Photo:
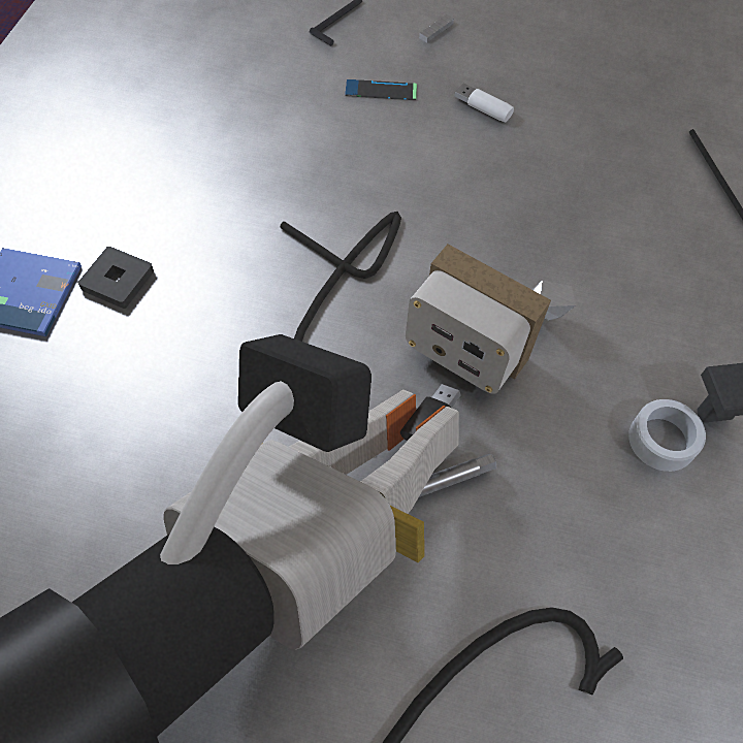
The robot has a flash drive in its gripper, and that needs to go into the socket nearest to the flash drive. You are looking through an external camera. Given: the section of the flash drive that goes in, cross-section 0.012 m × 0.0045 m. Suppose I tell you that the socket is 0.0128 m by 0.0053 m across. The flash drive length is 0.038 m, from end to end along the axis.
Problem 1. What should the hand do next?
Turn the flash drive 21° clockwise, as seen from its tail end. Move the flash drive 1 mm right. Then slide it straight in.
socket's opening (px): (468, 368)
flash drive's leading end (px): (451, 389)
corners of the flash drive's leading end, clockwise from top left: (441, 383), (459, 390), (461, 395), (443, 388)
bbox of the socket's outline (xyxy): [458, 360, 479, 376]
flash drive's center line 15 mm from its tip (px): (436, 409)
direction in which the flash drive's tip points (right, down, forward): [0.57, -0.70, 0.43]
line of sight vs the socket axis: 60°
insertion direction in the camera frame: [0.57, -0.70, 0.43]
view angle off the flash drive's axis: 62°
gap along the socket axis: 17 mm
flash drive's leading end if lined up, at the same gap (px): (452, 390)
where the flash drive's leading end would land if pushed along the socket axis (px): (467, 367)
